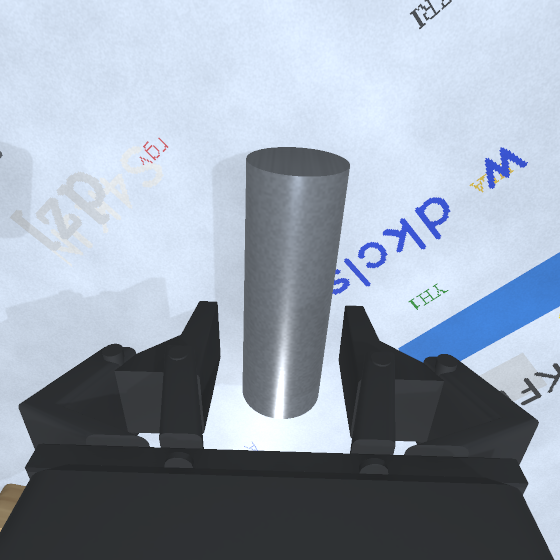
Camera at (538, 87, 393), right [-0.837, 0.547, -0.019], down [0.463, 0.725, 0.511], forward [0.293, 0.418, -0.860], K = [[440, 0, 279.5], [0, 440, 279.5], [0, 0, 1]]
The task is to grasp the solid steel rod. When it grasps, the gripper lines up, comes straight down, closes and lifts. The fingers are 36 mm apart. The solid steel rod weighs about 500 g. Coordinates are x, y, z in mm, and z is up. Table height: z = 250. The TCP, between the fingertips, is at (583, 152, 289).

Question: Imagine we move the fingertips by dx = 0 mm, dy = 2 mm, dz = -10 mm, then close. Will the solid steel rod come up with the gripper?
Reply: No

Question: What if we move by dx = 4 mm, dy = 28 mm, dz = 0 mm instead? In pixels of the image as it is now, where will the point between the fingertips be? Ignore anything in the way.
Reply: (316, 395)

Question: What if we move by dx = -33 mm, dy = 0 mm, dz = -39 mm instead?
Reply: (361, 223)
